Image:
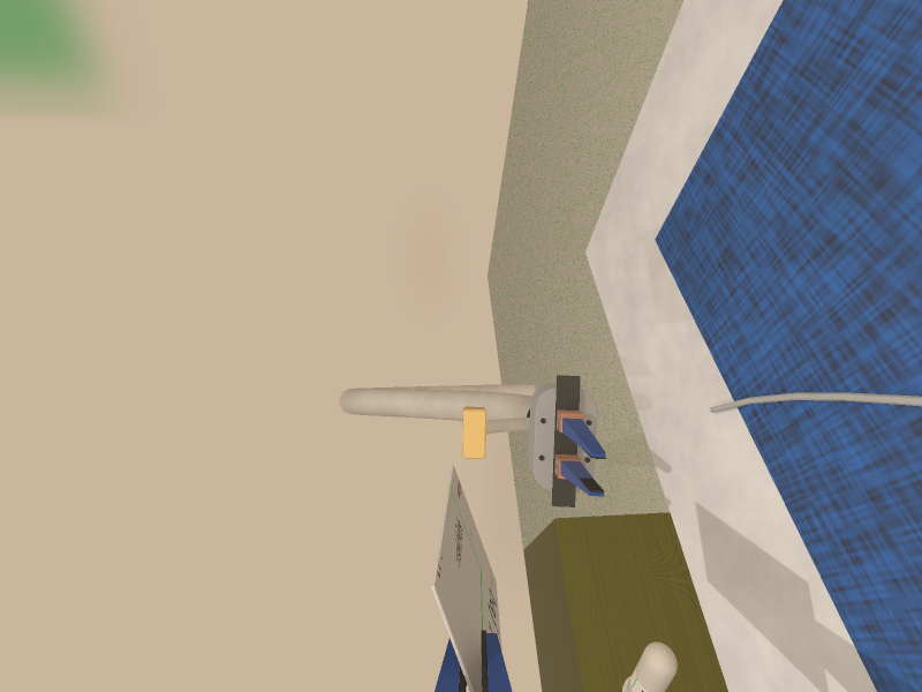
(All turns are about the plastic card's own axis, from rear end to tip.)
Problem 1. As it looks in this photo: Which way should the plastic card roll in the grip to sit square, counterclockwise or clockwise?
Clockwise
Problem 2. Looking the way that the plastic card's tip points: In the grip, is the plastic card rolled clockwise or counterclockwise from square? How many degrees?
19° counterclockwise
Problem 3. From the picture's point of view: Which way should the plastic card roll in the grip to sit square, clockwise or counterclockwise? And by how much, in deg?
19° clockwise
